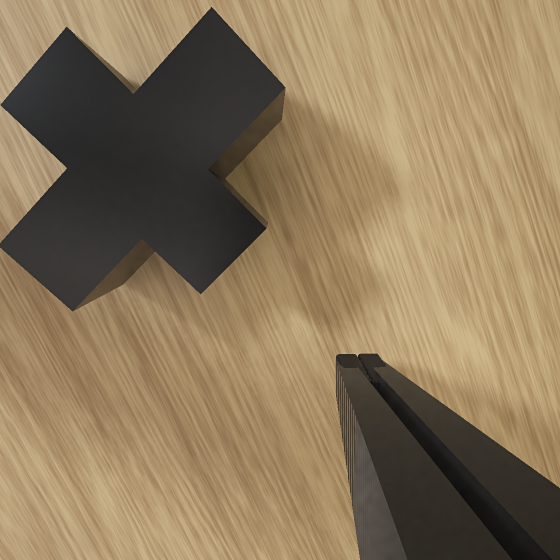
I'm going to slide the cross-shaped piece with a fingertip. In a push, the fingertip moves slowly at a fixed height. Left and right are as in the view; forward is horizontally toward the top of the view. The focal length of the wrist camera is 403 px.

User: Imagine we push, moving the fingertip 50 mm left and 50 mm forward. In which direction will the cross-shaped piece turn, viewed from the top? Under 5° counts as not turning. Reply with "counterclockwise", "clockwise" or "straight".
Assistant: straight
